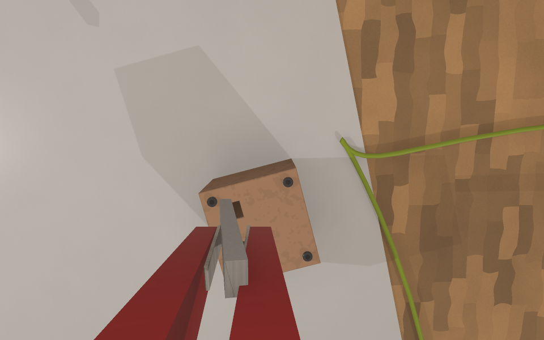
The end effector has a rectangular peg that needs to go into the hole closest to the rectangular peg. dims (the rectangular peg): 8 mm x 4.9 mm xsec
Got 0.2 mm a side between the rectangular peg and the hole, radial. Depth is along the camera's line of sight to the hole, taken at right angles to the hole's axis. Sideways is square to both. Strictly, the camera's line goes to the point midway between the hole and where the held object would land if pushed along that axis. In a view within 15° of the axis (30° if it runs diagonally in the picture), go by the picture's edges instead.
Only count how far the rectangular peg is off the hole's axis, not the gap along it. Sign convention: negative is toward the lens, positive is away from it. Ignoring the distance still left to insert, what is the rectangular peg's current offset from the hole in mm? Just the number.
-4.0
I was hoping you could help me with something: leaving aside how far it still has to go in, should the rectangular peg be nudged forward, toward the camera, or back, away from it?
back
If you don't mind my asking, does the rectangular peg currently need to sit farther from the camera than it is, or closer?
farther
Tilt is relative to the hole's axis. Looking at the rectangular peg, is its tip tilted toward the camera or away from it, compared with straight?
away
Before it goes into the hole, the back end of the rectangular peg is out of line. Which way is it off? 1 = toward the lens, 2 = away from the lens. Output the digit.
1
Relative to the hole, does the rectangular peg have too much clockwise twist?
Yes.
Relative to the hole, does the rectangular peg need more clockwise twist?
No.
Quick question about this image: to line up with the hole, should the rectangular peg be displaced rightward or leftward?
It should be displaced rightward.
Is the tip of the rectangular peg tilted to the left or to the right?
The tip is tilted to the left.
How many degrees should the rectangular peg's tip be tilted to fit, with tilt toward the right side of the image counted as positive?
7.4°
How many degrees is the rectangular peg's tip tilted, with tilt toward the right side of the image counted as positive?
-7.4°
